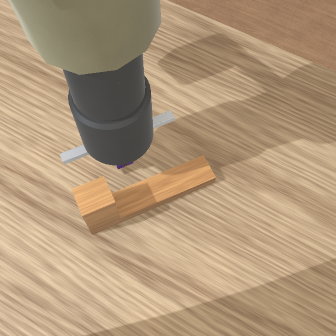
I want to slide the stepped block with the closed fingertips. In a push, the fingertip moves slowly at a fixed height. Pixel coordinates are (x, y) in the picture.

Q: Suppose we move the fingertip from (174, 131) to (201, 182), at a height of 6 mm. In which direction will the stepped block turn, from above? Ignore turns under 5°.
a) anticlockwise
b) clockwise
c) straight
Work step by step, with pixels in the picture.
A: In the picture, it goes mostly down.
The center of mass is at (127, 198). Projected to the push's height, it's at (128, 202).
The push's line passes right of the center of mass.
Pushing down, right of the center of mass, turns it clockwise.
Answer: b
